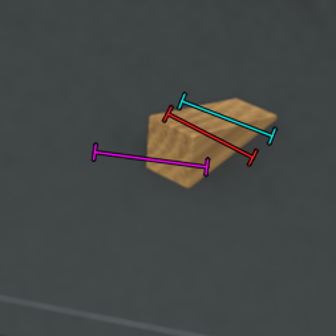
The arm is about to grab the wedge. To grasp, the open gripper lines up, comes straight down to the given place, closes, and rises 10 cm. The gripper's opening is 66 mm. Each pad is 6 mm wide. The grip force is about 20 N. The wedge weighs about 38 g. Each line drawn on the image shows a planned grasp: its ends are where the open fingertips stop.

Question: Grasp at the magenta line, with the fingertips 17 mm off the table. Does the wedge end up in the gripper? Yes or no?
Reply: No
